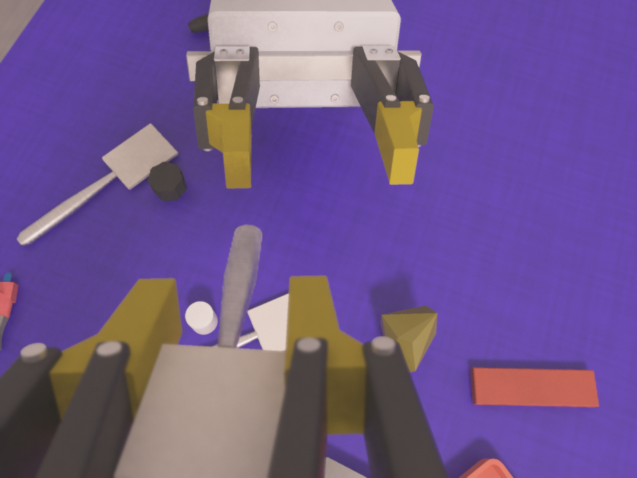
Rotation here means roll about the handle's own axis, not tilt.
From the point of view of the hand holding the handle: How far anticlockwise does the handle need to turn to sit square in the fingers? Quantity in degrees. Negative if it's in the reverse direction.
6
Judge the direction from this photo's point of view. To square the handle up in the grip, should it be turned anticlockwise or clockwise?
Anticlockwise
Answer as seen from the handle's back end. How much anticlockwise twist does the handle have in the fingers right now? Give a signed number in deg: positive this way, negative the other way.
-6
